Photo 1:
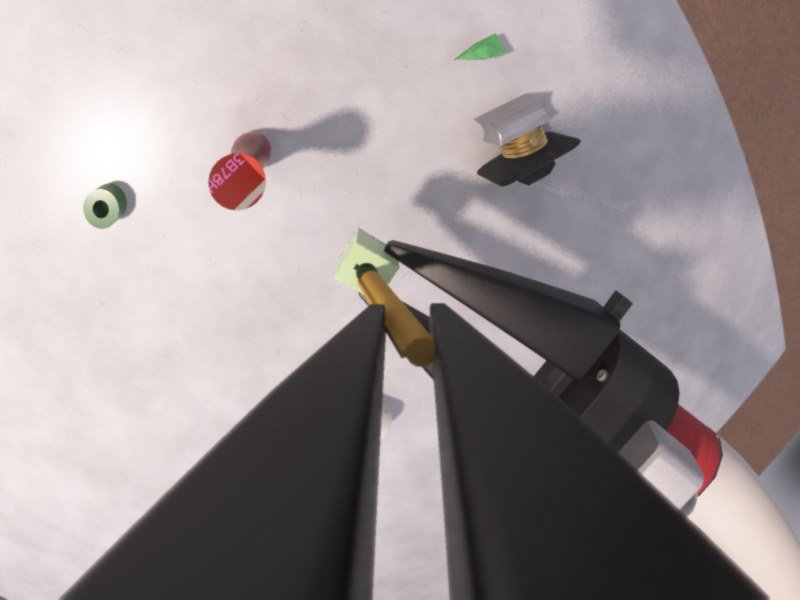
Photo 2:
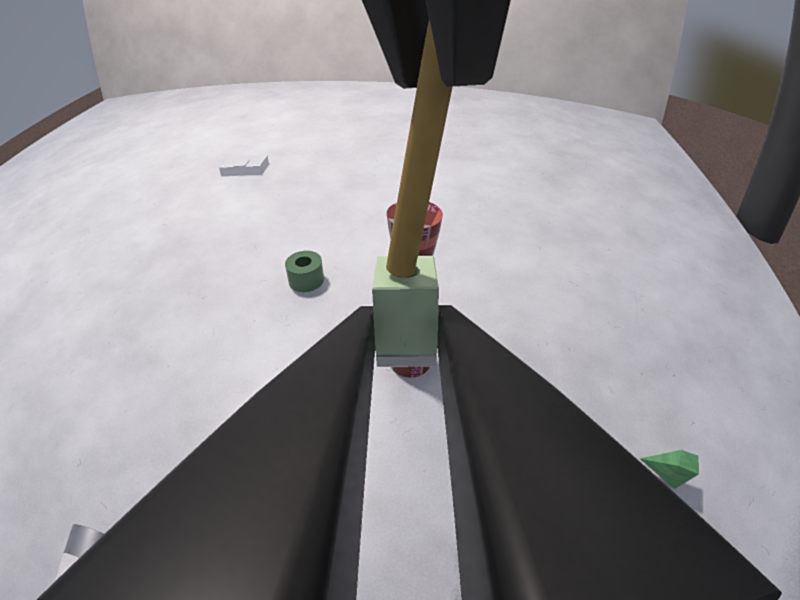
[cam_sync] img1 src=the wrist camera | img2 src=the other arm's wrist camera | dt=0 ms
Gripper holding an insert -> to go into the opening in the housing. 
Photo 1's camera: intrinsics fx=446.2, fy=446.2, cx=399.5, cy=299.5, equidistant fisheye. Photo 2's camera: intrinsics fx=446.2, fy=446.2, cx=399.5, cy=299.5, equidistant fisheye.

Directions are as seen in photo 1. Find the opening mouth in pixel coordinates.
(366, 273)
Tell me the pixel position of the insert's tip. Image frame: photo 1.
(370, 280)
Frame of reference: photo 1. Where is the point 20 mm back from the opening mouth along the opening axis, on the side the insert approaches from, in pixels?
(366, 293)
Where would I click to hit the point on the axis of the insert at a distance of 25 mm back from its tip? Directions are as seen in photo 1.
(384, 299)
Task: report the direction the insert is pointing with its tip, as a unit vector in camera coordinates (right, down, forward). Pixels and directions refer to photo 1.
[-0.23, -0.27, 0.94]
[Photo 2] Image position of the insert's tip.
(400, 269)
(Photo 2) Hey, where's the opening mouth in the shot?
(405, 270)
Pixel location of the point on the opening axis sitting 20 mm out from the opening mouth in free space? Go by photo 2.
(404, 193)
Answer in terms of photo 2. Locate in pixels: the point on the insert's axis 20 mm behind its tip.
(414, 193)
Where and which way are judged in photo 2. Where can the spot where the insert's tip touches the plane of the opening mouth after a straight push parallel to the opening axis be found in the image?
(400, 274)
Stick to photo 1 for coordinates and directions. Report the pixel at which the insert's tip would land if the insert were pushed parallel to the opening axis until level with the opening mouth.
(370, 279)
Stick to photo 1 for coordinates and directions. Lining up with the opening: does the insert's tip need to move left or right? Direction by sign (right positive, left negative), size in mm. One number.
-1.4
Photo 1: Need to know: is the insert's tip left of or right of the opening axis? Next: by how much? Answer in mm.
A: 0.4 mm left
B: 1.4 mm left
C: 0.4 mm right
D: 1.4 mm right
D
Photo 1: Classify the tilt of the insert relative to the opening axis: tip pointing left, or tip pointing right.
left
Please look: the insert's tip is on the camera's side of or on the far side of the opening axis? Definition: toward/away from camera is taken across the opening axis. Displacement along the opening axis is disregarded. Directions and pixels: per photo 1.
far side
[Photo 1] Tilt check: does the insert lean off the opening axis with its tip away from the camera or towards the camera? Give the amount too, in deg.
6 deg away
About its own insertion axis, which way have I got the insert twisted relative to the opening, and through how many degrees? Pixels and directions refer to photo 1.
Counterclockwise, through 34 degrees.
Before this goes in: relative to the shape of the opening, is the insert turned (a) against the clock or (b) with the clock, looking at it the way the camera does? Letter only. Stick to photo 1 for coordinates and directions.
a
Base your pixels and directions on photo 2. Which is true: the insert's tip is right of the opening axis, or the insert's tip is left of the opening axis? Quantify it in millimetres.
1.2 mm left
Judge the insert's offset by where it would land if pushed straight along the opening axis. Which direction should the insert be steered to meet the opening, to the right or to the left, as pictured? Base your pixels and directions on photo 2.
It should be steered to the right.
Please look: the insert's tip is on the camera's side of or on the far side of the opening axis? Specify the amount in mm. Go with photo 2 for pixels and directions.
2.4 mm to the camera's side
